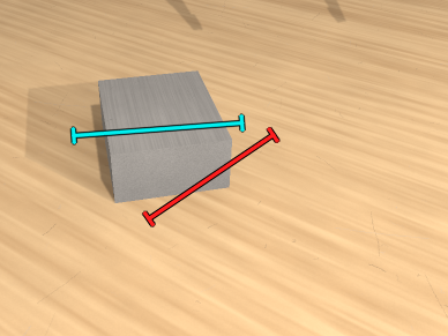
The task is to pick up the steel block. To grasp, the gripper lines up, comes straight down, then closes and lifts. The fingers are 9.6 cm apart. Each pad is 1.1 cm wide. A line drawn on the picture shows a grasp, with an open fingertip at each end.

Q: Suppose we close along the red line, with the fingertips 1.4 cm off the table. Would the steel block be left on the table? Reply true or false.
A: true
